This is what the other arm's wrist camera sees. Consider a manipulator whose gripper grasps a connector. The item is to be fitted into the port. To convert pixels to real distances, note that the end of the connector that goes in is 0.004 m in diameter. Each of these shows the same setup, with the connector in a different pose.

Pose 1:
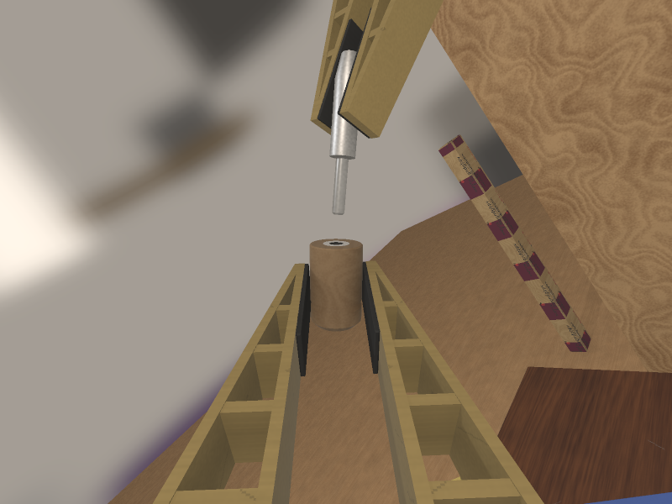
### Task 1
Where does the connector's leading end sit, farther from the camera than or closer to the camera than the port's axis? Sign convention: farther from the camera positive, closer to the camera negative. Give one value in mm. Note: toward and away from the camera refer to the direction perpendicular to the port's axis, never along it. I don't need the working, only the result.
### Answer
1

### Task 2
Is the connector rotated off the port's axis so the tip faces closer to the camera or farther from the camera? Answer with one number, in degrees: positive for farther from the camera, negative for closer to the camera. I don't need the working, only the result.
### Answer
-5

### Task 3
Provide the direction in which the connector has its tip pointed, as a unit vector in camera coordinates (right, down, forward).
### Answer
[-0.08, 0.99, 0.14]

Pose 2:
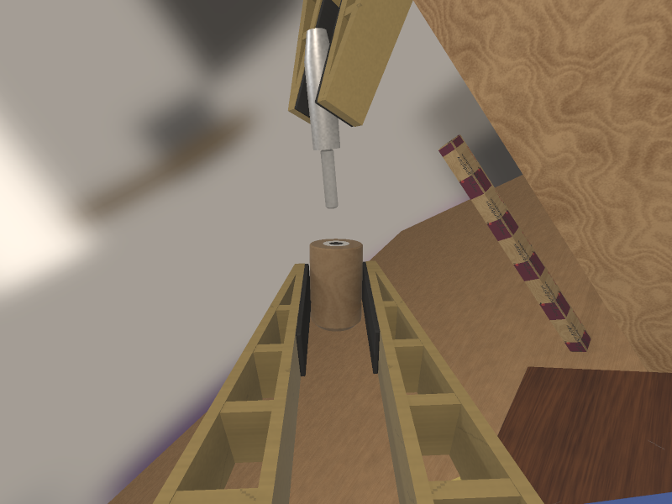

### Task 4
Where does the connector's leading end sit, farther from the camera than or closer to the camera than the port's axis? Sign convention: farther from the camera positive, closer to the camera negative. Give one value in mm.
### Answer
1

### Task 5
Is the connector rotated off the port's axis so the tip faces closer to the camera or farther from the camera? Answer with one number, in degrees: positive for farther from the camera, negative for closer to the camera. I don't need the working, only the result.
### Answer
7

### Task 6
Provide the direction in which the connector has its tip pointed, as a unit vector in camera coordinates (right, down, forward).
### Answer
[0.08, 0.94, 0.34]

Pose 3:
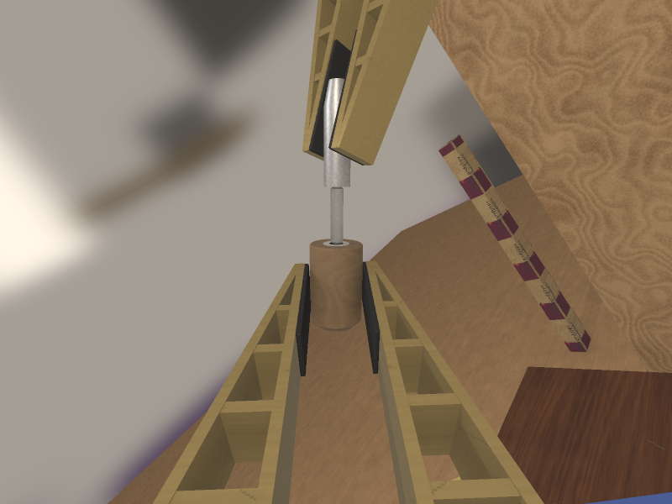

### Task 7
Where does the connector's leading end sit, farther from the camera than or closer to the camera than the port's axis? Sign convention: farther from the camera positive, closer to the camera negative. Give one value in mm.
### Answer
0

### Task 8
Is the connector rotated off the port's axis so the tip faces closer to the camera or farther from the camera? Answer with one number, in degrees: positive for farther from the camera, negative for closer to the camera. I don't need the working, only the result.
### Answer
0

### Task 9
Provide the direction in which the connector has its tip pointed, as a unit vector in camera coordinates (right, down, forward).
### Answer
[-0.01, 0.97, 0.22]

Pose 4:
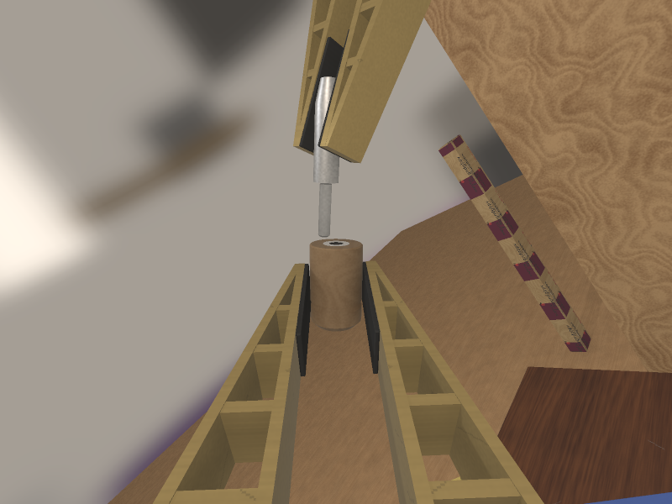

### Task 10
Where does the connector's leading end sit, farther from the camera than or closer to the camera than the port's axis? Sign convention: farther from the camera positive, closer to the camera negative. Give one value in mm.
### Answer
5

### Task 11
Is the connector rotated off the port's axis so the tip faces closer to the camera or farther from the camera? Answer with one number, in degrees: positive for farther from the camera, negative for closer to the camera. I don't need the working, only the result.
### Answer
3

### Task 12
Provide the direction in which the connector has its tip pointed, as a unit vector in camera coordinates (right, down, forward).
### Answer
[-0.04, 0.96, 0.27]

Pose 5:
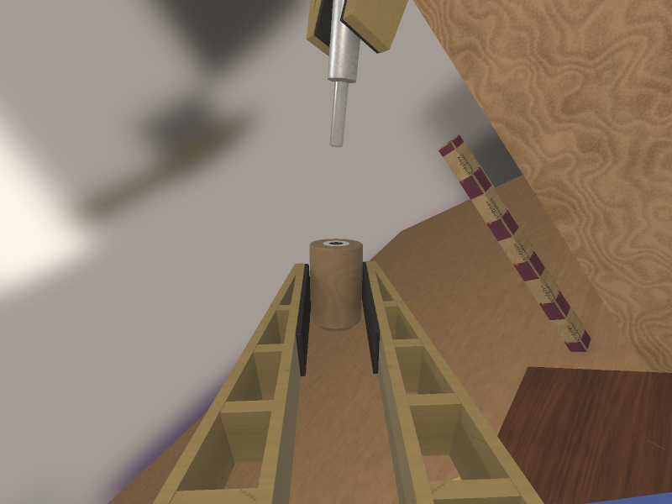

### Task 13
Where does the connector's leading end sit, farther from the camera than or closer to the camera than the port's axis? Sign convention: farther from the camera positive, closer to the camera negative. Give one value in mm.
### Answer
-1

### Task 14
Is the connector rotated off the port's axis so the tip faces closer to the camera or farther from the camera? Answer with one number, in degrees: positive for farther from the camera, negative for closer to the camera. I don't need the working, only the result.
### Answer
6

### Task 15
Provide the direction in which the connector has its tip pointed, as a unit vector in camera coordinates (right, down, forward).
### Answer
[-0.09, 0.94, 0.33]
